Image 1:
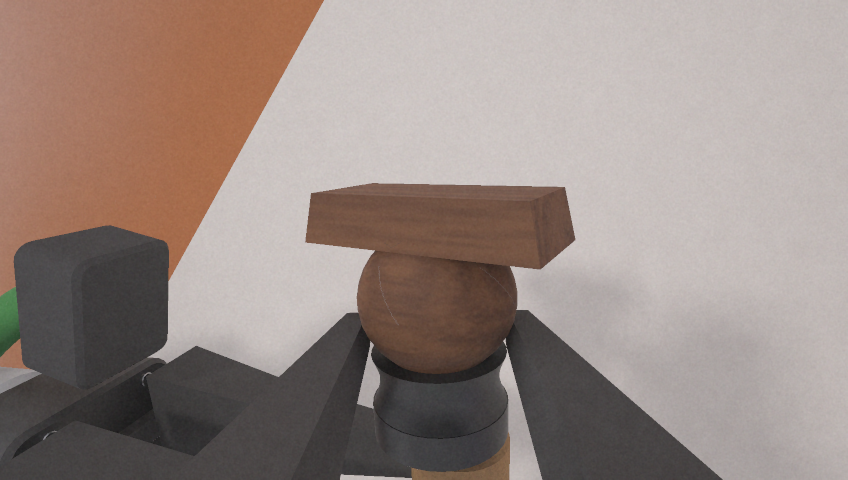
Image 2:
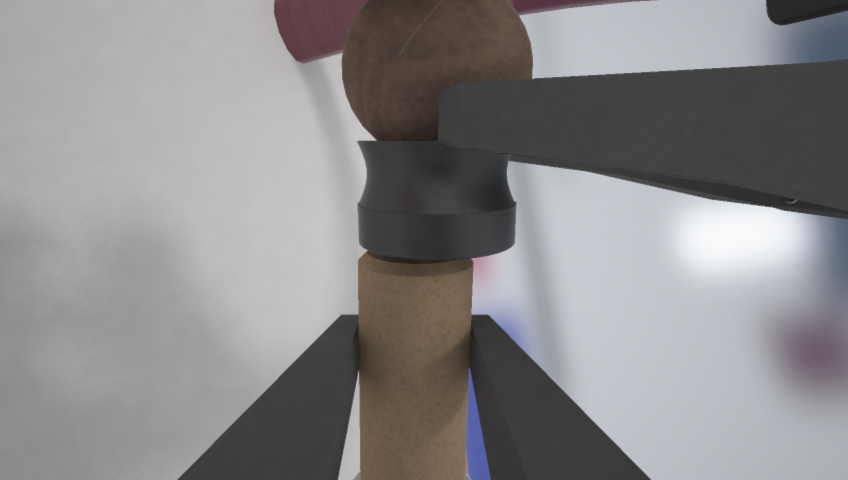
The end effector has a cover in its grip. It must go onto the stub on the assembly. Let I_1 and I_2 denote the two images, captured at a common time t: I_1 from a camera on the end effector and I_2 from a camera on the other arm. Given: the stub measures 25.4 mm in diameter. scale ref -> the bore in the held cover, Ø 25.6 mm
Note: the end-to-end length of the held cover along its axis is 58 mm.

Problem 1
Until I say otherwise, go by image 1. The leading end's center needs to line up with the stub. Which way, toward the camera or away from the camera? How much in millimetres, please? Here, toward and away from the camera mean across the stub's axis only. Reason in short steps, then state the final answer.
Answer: Image 1: leading end at (441, 425), stub at (459, 428)
Image 2: leading end at (436, 240), stub at (416, 251)
Let g be the gap along the axis, d the offset away from image 1's camera, and s the offset to the right in image 1
s ≈ -4.6 mm
In image 1 it looks 0.6 mm out along the axis: 0.8 g + 0.6 d + 0.01 s = 0.6
In image 2 it looks 4.3 mm across the axis (right is positive): -0.98 d - 0.22 s = 4.3
Solving: g = 3.3 mm, d = -3.4 mm
Final answer: Away, 3.4 mm
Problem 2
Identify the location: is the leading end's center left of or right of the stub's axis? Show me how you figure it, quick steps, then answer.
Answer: Leading end at (441, 425), stub at (459, 428)
Gap along the axis ≈ 3.4 mm
Pushed straight on, it lands at (441, 437)
Its miss has a component of 18.2 px left
Scale that way ≈ 3.99 px/mm
Offset = 18.2 / 3.99 = 4.6 mm
Final answer: Left
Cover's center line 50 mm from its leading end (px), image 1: (434, 226)
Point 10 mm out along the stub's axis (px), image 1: (459, 393)
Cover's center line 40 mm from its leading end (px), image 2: (436, 36)
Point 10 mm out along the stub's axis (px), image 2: (416, 206)
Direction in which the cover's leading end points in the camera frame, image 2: [0.01, 0.98, 0.22]
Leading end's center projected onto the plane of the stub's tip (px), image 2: (436, 255)
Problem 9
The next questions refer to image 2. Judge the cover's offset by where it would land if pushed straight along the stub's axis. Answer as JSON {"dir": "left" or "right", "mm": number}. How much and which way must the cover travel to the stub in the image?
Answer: {"dir": "left", "mm": 4.4}
